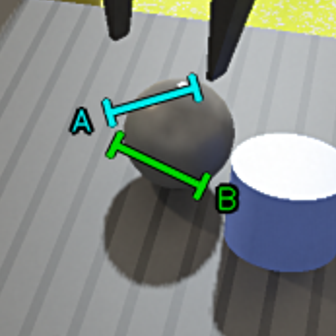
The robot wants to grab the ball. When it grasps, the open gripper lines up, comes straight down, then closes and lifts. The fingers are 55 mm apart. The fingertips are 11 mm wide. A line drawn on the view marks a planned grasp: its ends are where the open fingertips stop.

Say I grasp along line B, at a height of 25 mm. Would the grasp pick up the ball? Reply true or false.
false
